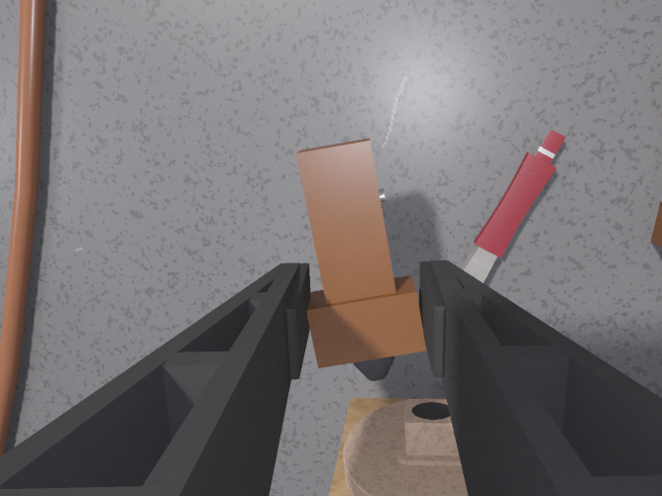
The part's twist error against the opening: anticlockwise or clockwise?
The twist error is anticlockwise.

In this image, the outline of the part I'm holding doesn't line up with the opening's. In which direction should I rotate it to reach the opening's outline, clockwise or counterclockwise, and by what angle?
Clockwise, 6.2°.

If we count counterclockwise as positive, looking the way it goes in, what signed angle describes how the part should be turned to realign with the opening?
-6.2°

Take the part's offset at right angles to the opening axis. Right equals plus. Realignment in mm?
12.4 mm

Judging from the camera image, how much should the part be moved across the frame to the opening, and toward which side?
12.4 mm toward the right

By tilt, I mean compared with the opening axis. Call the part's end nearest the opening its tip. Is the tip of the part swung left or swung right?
It's swung right.

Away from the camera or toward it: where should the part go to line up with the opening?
Away from it
